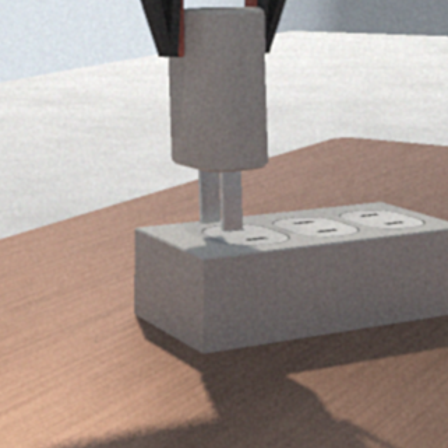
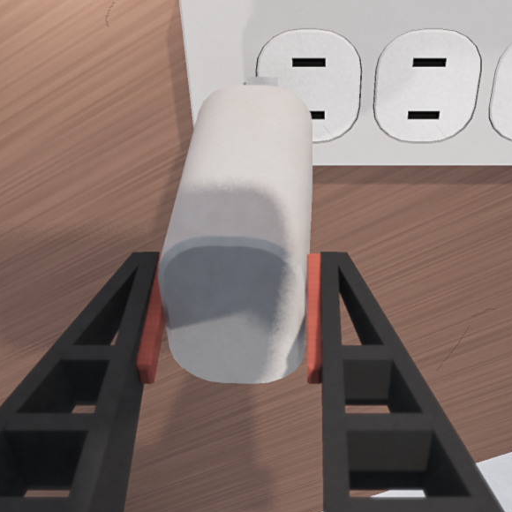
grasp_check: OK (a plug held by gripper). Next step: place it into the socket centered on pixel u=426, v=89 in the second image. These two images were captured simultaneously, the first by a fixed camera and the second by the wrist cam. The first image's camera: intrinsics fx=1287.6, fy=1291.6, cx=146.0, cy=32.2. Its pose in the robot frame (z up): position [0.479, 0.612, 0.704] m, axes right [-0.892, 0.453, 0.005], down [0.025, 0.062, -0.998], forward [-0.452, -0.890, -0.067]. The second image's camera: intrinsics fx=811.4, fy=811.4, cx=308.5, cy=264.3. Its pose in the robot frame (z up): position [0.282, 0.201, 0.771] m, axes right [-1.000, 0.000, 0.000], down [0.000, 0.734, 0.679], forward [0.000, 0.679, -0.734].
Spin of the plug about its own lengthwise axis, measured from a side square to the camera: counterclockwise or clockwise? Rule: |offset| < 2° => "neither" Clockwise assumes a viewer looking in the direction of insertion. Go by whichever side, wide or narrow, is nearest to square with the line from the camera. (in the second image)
Counterclockwise

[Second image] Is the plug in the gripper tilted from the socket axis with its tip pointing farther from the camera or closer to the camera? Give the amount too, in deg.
Farther, 2°

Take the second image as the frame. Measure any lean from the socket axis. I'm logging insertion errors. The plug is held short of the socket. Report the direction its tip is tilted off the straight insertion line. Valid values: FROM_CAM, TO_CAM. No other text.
FROM_CAM

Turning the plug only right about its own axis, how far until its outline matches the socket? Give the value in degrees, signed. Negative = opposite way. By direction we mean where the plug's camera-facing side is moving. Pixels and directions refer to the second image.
0

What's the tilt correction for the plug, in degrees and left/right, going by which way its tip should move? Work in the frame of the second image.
2° left

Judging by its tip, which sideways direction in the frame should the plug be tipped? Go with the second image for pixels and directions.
Left

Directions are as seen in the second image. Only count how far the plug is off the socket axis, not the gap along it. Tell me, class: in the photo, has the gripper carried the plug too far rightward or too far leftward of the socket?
It has carried it too far leftward.

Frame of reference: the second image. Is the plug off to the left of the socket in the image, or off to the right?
It's off to the left.
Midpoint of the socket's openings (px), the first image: (315, 226)
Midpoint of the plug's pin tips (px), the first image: (221, 226)
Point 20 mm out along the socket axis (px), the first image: (316, 161)
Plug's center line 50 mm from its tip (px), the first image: (215, 55)
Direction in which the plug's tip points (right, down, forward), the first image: [0.04, 1.00, 0.06]
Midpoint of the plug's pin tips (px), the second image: (264, 106)
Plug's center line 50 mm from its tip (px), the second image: (241, 262)
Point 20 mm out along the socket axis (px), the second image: (437, 143)
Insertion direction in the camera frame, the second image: [0.00, -0.68, 0.73]
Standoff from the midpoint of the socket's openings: 3.6 mm
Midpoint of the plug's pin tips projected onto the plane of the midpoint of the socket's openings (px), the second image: (264, 97)
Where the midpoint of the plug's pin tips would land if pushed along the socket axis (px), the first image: (221, 238)

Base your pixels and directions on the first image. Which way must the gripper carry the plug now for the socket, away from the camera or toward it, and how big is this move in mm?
Away from the camera, 20.1 mm.

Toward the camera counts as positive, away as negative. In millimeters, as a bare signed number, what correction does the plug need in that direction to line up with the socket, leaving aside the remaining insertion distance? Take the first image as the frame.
-20.1
